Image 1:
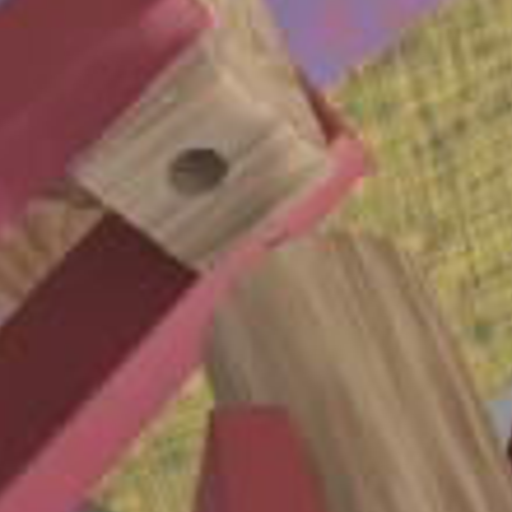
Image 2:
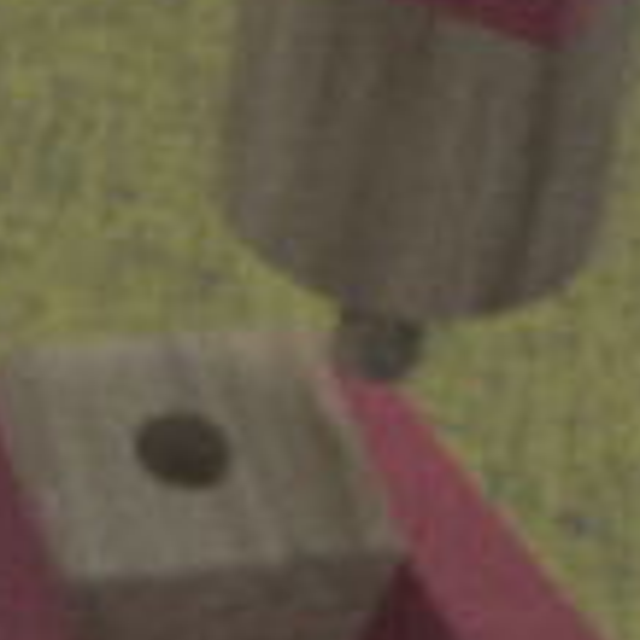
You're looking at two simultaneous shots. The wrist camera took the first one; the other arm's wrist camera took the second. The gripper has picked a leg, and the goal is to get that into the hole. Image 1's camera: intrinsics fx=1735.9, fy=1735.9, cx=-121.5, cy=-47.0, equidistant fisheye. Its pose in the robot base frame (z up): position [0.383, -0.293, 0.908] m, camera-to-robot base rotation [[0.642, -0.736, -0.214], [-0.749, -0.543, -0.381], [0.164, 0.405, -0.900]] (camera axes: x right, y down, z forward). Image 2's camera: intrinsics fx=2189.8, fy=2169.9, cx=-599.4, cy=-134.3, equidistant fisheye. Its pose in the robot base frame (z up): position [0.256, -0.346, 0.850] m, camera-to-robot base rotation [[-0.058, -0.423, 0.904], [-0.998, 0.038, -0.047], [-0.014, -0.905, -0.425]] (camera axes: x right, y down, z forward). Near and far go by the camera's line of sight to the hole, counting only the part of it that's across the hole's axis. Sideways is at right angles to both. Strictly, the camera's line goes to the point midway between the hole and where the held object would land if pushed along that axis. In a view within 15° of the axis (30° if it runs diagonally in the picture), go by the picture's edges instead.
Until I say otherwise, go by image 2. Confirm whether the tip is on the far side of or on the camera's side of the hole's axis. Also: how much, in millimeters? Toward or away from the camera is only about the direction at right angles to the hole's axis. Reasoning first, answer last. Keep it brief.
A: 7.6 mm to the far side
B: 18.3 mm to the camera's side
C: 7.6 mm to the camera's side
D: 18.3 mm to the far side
Image 2: tip at [374, 355], hole at [184, 450]
Image 1: tip at [288, 255], hole at [197, 172]
Let g be the gap along the axis, d the offset away from image 2's camera, and s the offset to the right in image 2
s ≈ 8.9 mm
In image 2 it looks 9.2 mm out along the axis: 0.69 g + 0.73 d - 0.03 s = 9.2
In image 1 it looks 6.4 mm across the axis (right is positive): 0.99 d - 0.13 s = 6.4
Solving: g = 5.6 mm, d = 7.6 mm
Final answer: A
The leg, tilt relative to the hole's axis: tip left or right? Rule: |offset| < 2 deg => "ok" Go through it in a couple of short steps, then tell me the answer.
Tip at [374, 355]
20 mm back along its center line: [426, 96]
If it were straight, that would be at [471, 109]
The difference has a component of 47.2 px left
At about 17.33 px/mm, that's 47.2 / 17.33 = 2.7 mm
Its tail end leans asin(2.7 / 20) = 8° that way, so its tip points right
Final answer: right
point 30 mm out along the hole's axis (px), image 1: [262, 377]
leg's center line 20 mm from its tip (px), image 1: [335, 369]
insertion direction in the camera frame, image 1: [-0.06, -0.52, 0.85]
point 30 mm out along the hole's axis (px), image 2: [312, 76]
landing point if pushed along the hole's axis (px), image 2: [348, 417]
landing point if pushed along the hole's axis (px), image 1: [275, 219]
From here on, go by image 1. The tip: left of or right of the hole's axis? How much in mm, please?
right, 6.1 mm
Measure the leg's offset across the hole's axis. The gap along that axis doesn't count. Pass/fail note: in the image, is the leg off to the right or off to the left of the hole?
Off to the right
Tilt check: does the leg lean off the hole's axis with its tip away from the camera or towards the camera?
away
